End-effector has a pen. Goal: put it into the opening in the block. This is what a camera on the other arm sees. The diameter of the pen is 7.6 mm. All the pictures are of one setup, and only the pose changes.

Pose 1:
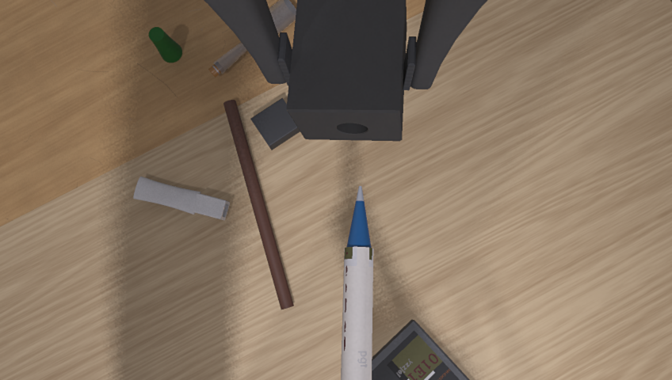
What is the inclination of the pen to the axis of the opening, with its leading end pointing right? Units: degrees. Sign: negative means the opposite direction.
-2
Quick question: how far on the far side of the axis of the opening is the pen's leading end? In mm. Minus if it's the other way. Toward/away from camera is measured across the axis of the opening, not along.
-7
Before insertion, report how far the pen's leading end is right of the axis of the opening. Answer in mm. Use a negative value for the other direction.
3
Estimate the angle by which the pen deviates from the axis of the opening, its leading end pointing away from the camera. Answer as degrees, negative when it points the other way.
0

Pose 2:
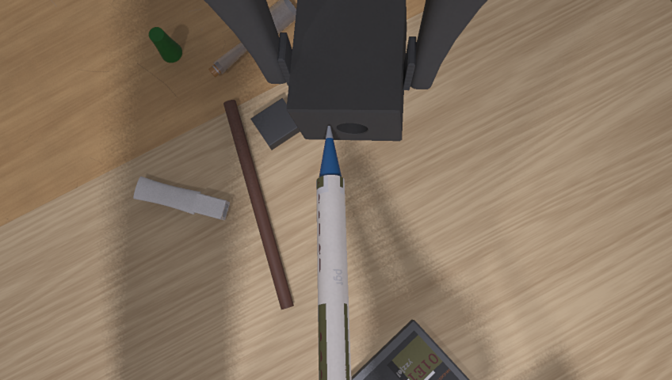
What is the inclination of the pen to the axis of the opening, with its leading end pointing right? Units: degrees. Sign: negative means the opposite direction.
-5
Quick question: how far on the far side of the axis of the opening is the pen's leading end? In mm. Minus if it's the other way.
-3
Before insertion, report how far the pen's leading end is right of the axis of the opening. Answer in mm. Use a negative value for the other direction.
-7
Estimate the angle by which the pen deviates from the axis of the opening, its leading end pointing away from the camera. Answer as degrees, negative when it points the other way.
9

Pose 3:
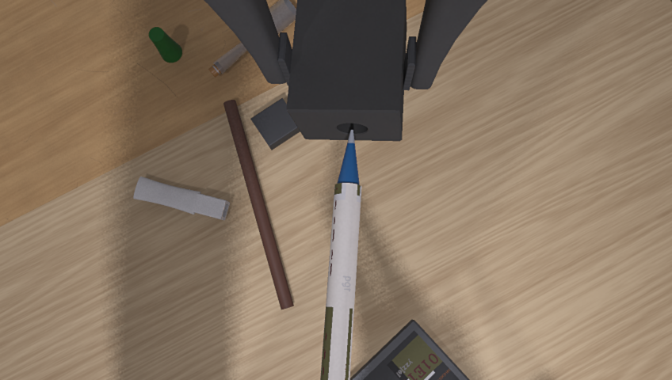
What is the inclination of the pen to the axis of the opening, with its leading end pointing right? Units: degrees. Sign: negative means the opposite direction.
0
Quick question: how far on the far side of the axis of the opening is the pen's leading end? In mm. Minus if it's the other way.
0
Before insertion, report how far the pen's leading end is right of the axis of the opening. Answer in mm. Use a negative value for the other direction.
0
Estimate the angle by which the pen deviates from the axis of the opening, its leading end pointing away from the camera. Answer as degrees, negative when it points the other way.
0

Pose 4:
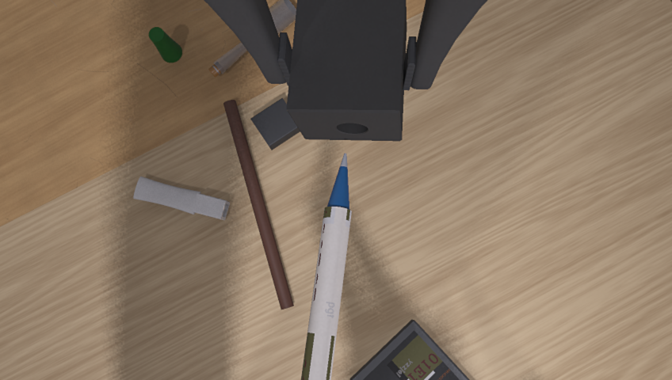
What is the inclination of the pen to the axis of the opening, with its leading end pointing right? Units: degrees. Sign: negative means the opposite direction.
3
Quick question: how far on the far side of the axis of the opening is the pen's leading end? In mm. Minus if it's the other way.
0
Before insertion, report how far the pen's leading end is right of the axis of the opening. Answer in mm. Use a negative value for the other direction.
-1
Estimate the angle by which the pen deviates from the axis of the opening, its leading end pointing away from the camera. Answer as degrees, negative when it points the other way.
2

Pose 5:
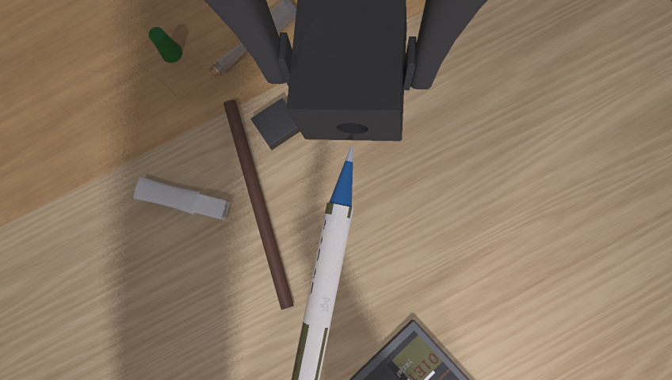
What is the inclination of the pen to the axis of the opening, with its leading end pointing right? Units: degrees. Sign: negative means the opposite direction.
7
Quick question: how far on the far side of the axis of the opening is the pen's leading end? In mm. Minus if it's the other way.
-3
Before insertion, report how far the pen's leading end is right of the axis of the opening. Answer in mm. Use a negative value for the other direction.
0
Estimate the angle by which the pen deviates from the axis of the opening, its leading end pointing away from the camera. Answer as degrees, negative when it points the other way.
-11
